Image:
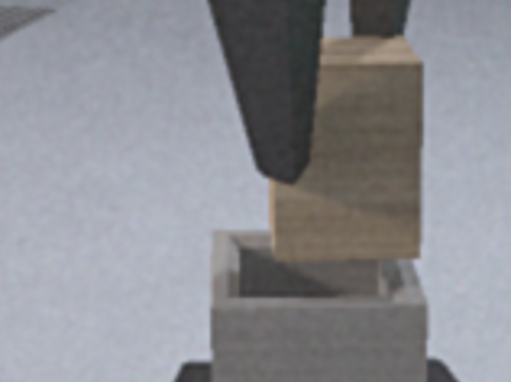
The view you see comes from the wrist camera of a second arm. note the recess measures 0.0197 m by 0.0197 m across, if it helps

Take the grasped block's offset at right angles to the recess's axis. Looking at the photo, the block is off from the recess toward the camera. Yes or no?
Yes
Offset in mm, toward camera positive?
2.3 mm
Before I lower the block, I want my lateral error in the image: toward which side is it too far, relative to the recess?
The right.
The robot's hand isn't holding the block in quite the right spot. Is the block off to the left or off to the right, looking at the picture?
It's off to the right.
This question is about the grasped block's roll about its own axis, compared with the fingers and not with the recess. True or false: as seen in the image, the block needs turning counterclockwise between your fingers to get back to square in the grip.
False
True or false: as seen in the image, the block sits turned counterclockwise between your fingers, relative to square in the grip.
True
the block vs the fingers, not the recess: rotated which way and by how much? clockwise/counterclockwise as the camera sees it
counterclockwise, 31.6°
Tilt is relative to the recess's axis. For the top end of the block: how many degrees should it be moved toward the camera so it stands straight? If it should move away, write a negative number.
+2.9°
